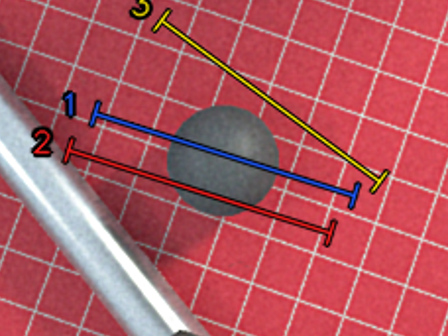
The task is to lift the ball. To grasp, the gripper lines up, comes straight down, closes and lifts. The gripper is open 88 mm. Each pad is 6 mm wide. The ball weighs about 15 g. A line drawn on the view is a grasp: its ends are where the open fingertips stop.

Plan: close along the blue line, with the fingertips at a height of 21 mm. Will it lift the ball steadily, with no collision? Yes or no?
Yes
